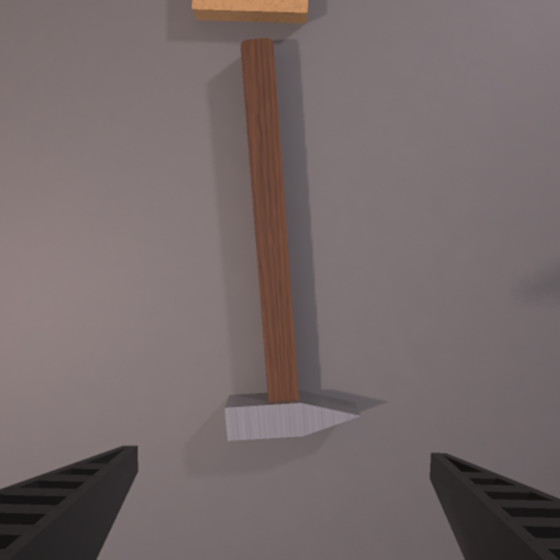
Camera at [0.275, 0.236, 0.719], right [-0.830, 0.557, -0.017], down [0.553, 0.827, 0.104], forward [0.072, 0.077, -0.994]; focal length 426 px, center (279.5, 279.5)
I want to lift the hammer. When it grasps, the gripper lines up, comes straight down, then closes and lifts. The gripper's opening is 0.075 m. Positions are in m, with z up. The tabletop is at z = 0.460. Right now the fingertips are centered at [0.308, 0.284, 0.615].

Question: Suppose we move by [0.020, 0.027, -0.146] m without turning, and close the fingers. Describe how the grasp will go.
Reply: It's held firmly, and lifts cleanly.

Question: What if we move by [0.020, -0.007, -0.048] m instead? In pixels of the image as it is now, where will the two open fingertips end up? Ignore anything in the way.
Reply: [128, 404] and [331, 409]

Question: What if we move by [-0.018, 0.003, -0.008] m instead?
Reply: [206, 418] and [481, 424]
